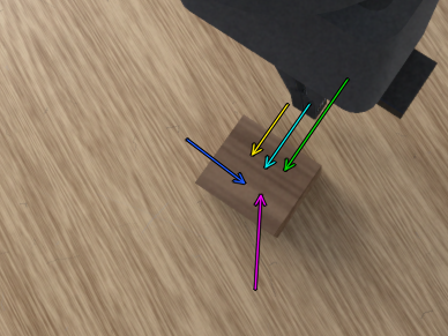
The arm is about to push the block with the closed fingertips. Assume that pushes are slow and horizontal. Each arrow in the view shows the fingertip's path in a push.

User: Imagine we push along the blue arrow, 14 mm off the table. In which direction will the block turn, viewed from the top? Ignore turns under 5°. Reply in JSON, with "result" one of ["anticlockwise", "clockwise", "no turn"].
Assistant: {"result": "anticlockwise"}
